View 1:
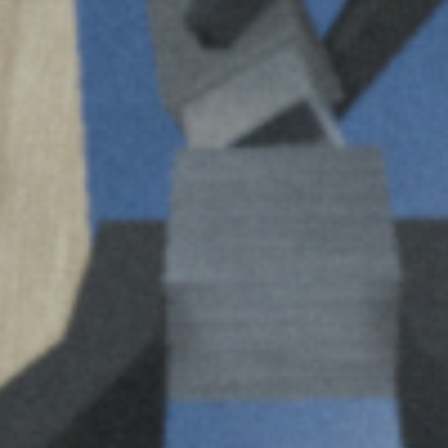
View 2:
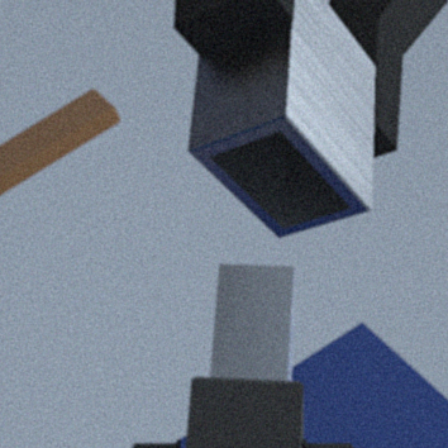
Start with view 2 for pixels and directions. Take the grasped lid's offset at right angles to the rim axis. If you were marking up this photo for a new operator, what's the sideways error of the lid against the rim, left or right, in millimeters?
Right, 2.3 mm

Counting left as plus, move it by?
2.3 mm

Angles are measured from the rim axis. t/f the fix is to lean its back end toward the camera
true

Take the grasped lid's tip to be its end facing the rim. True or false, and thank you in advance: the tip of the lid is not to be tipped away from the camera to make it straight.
False
